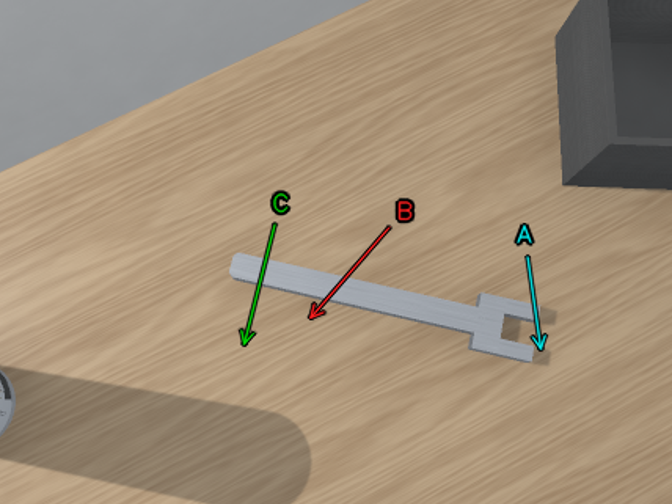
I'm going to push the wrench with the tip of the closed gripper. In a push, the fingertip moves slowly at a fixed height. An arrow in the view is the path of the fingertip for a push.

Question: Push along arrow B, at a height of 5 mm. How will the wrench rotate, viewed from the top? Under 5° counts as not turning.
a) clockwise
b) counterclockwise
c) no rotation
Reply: b
